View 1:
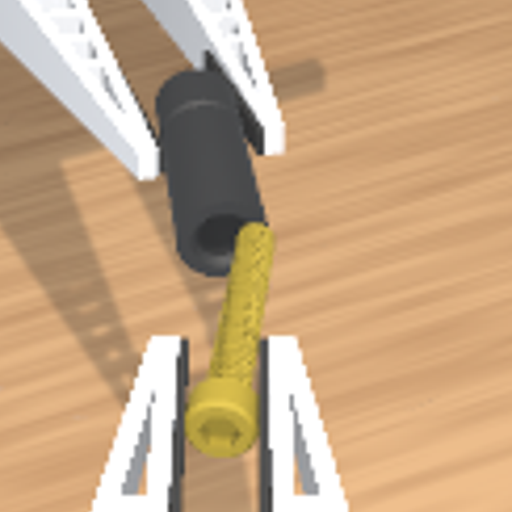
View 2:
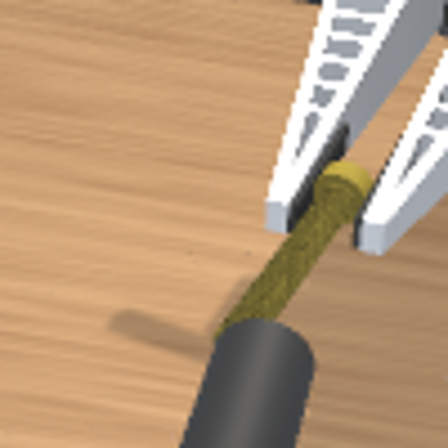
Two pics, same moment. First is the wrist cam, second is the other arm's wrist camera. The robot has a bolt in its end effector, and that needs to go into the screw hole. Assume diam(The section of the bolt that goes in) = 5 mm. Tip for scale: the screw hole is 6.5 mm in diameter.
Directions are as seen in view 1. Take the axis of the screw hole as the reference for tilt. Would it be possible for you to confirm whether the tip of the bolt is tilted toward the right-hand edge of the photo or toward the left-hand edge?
It is tilted toward the right-hand edge.
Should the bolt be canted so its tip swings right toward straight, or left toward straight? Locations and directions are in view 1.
Left
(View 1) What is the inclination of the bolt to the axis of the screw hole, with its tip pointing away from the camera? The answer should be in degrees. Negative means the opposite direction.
+7
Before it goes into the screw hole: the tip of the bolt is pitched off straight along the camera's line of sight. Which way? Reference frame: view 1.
Away from the lens
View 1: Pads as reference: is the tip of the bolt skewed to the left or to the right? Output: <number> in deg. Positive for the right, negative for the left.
+7
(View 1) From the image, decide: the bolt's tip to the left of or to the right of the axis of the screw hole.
Right
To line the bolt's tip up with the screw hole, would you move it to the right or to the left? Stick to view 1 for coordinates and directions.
Left
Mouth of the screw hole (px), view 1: (223, 240)
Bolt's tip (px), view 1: (256, 238)
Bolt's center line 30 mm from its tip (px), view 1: (226, 397)
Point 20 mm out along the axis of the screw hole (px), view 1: (245, 348)
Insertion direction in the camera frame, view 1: [-0.16, -0.51, 0.84]
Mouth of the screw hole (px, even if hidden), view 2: (264, 359)
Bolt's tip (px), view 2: (230, 347)
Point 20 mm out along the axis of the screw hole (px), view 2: (294, 259)
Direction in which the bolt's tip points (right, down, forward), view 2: [-0.46, 0.58, -0.67]
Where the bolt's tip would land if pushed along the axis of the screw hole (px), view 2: (228, 351)
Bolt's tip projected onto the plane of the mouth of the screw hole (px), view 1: (256, 235)
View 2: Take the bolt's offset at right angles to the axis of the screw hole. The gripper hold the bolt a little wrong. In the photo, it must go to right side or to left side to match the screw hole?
Right side
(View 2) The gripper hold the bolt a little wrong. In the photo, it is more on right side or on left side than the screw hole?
Left side
